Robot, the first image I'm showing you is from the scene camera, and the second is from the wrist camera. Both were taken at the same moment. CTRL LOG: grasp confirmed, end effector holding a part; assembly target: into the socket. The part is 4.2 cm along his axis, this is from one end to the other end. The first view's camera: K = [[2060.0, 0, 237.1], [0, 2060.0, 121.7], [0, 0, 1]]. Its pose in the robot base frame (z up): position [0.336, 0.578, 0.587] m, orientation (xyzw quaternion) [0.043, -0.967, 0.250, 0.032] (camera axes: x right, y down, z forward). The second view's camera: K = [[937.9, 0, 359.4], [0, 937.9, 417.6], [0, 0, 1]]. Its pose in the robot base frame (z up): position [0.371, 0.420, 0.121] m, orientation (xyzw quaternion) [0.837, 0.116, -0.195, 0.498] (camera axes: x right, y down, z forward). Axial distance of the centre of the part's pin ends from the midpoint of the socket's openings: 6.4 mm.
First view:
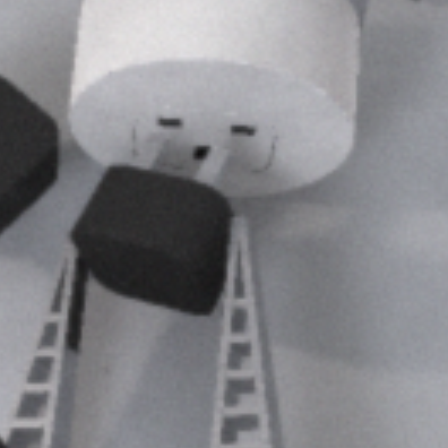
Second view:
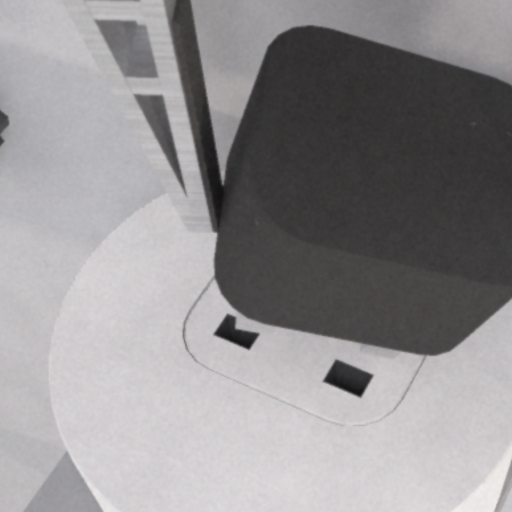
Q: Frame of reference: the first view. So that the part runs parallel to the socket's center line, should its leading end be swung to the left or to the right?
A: Left

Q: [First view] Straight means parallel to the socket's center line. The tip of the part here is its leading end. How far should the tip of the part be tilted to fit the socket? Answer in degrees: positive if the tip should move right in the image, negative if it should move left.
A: -22°

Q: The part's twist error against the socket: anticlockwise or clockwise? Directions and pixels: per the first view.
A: The twist error is anticlockwise.

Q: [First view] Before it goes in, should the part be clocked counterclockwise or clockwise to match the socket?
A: clockwise

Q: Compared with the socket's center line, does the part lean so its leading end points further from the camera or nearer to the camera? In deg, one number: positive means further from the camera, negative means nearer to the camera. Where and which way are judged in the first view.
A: 1

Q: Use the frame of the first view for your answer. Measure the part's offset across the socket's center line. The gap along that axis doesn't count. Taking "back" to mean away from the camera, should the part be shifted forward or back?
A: forward

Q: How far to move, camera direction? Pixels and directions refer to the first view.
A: 2.0 mm toward the camera.

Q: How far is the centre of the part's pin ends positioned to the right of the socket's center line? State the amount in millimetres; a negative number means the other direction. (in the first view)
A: 0.0
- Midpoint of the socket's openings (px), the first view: (204, 141)
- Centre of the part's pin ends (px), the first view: (202, 163)
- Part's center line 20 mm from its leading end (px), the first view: (173, 215)
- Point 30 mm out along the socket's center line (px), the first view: (196, 230)
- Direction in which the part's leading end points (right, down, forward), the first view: [0.43, -0.77, 0.47]
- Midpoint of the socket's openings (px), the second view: (317, 314)
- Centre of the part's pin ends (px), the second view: (320, 285)
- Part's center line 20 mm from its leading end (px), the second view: (357, 231)
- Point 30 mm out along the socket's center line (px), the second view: (309, 201)
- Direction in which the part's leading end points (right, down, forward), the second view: [-0.33, 0.29, 0.90]
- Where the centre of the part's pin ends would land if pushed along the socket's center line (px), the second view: (322, 306)
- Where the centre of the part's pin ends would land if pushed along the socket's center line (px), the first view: (204, 144)

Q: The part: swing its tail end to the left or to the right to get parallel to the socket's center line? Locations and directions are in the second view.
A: Left

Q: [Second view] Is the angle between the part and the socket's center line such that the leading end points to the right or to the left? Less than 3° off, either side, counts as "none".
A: Left
